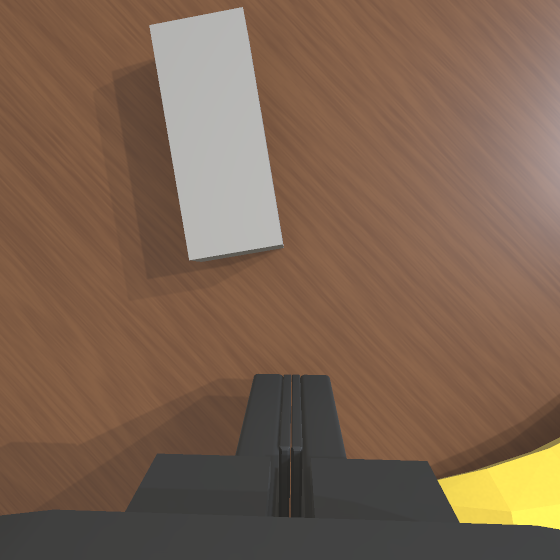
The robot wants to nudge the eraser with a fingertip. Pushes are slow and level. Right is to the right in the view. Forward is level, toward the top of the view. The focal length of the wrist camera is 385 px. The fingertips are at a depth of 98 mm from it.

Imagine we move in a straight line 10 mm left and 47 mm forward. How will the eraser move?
It slides along with almost no turn.
